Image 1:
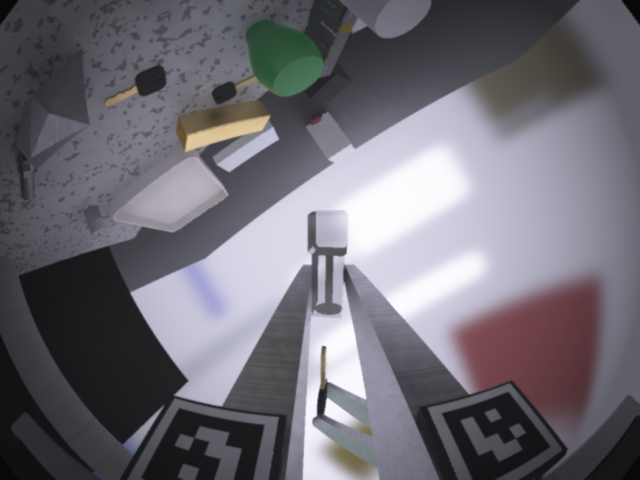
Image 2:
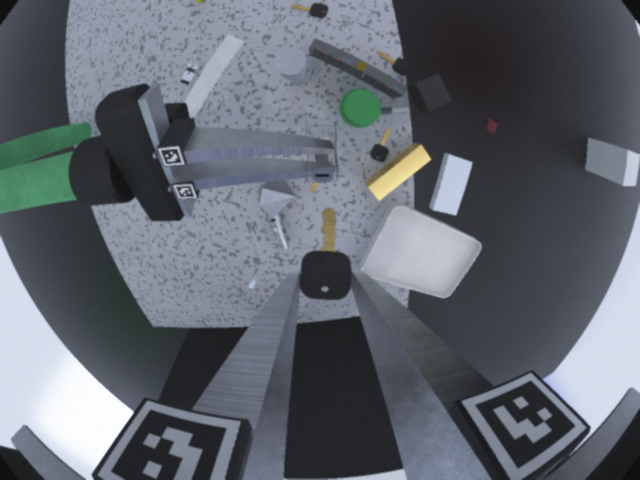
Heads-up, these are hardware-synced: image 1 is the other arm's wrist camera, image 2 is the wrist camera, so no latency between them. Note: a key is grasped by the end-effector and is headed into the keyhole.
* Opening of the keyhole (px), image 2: (322, 175)
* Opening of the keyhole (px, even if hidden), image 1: (328, 308)
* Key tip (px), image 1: (323, 346)
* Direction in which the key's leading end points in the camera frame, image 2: [0.06, -0.86, 0.50]
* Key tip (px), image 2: (328, 209)
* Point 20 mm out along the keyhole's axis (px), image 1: (327, 340)
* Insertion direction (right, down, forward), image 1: [0.01, -0.99, -0.16]
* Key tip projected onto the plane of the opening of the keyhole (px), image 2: (326, 178)

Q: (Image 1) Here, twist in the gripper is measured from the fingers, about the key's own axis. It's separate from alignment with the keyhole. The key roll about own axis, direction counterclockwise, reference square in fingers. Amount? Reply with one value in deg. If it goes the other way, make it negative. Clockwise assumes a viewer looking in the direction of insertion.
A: 0

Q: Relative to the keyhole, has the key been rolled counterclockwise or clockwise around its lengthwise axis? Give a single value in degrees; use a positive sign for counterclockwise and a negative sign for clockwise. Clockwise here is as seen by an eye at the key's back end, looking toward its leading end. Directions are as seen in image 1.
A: 0
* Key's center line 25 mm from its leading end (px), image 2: (327, 245)
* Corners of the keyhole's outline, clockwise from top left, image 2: (315, 174), (329, 173), (329, 176), (315, 177)
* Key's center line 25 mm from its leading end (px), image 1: (322, 380)

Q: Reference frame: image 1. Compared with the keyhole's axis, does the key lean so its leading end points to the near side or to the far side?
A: Far side
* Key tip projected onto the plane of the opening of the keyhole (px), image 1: (324, 306)

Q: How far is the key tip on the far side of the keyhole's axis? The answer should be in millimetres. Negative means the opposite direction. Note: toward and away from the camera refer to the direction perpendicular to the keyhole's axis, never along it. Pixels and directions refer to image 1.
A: 3

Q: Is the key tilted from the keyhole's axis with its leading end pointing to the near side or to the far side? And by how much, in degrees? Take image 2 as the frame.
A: 1° to the far side
